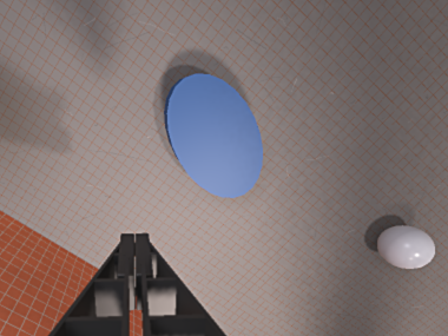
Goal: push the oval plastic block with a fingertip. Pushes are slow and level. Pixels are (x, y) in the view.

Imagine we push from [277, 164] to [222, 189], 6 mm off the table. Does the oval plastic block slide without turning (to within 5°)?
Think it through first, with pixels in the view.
In the view, it goes mostly left.
The center of mass is at [212, 138].
The push's line passes below the center of mass.
Pushing left, below the center of mass, turns it clockwise.
Answer: No
